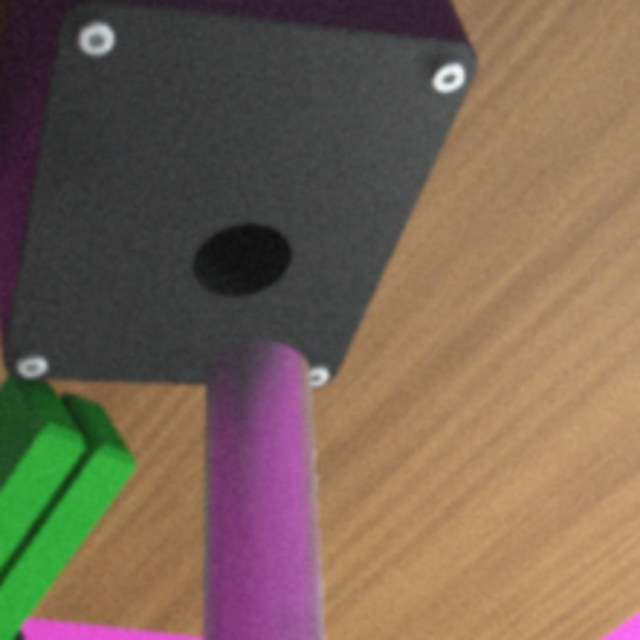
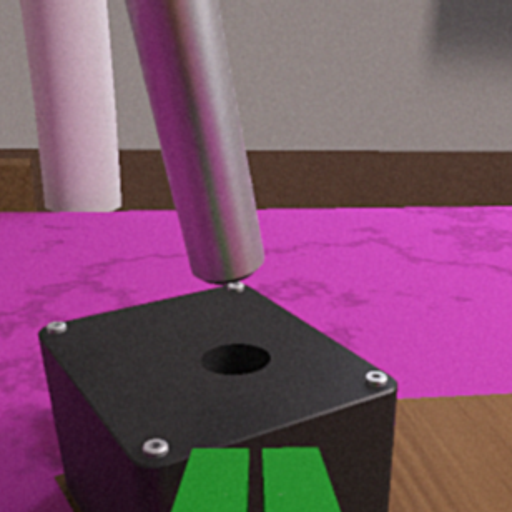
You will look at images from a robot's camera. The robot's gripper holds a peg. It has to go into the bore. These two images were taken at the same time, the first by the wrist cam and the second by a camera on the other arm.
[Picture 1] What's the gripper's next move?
Tilt the peg's back end 9° right and 4° farther from the camera, pivoting on its leading end. Move the peg 1.9 mm right and 0.9 mm closer to the camera. Then guide it straight in.
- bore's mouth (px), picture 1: (242, 261)
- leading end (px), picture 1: (257, 368)
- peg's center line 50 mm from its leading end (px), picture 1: (263, 616)
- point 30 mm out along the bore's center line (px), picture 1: (273, 385)
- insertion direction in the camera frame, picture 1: [-0.17, -0.80, 0.58]
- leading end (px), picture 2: (229, 271)
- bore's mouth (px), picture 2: (235, 358)
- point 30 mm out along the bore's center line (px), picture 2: (230, 247)
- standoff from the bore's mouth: 24.7 mm
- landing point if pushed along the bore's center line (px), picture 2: (233, 362)
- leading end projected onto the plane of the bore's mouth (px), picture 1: (233, 267)
